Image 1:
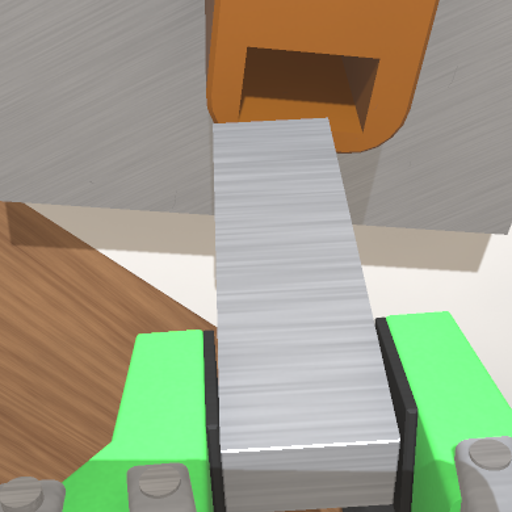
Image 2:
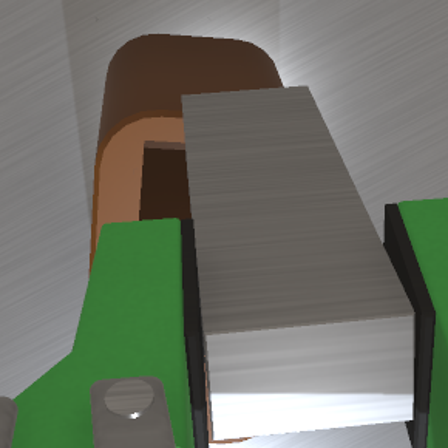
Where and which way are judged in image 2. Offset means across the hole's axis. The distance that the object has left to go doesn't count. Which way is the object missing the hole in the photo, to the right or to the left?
It's missing it to the right.
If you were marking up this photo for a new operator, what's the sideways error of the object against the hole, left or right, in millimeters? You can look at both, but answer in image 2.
Right, 9 mm
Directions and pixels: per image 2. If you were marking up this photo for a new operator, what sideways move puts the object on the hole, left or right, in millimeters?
Left, 9 mm
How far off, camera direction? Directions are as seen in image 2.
11 mm too close to the camera.
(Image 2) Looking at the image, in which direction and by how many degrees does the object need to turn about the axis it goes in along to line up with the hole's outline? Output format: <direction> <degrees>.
clockwise 9
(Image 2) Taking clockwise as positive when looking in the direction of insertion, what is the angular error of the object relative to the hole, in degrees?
-9°
